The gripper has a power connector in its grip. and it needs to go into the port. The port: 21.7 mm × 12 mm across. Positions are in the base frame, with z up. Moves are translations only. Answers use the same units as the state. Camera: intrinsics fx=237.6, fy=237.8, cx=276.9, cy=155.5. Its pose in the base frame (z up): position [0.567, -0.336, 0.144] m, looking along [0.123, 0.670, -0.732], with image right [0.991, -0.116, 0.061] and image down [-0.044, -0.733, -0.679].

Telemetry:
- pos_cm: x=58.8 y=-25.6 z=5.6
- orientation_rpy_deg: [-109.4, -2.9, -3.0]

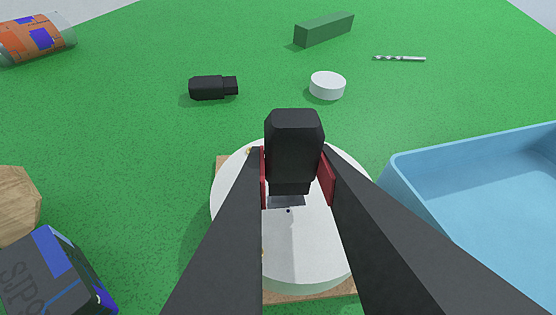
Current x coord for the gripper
58.8
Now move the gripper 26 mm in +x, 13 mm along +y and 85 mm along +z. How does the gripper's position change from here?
x=2.6 y=1.3 z=8.5
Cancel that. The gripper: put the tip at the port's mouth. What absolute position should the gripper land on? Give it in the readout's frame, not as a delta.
x=58.8 y=-25.6 z=4.5
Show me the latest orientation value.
[-109.4, -2.9, -3.0]
